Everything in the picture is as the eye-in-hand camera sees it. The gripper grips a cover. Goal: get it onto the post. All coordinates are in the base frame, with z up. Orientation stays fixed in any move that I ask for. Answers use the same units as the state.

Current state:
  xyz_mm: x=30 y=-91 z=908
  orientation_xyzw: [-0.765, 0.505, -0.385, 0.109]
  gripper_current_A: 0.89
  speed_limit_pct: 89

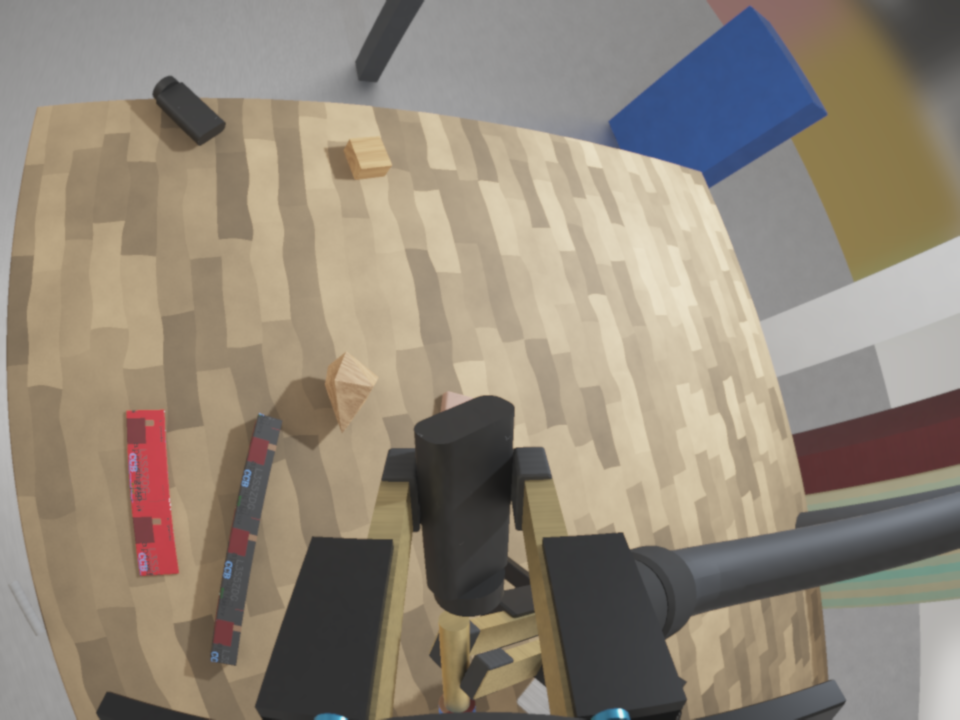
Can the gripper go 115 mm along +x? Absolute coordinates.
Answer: x=145 y=-91 z=908
